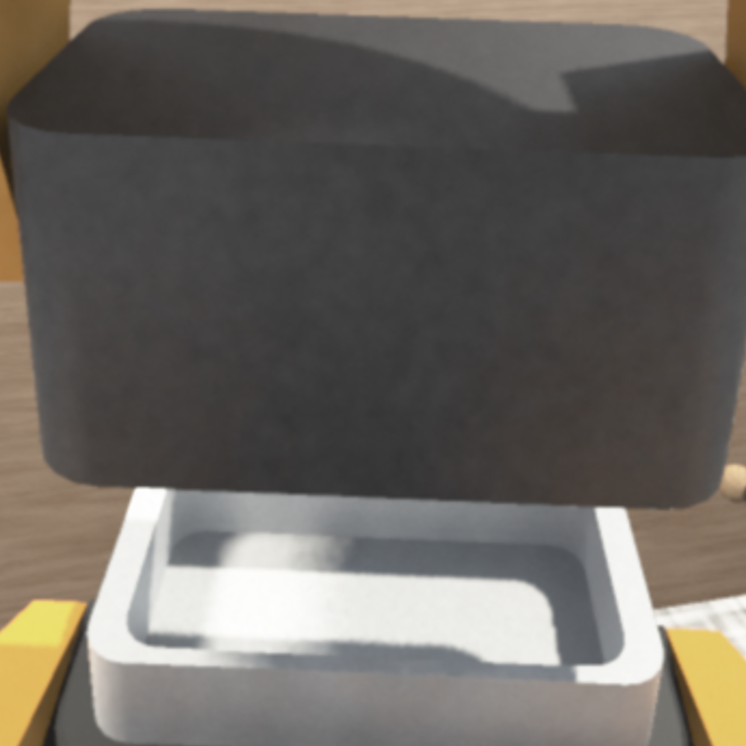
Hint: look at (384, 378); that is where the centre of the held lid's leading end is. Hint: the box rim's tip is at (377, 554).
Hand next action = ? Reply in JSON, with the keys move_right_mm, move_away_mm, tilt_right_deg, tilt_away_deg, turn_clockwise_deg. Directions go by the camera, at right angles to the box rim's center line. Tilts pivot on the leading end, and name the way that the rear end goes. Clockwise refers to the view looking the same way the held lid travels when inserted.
{"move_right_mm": 0.0, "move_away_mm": 0.0, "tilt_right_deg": 0, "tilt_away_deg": 0, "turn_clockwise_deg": 0}
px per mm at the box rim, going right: 10.8
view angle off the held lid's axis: 53.9°
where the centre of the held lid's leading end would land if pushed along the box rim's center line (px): (377, 554)
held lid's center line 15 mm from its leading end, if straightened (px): (389, 223)
